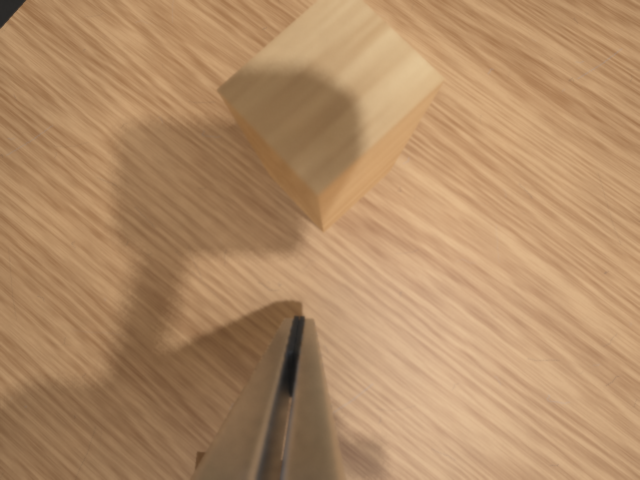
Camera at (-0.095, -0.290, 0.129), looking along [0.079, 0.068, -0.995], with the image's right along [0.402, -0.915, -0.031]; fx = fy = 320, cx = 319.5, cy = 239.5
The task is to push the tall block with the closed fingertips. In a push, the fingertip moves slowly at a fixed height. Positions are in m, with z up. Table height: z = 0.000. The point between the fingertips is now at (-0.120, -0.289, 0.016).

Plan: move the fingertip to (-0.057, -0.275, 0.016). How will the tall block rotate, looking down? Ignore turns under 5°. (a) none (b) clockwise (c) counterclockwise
c

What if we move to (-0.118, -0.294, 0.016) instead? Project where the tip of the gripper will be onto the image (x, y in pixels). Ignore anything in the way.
(316, 338)
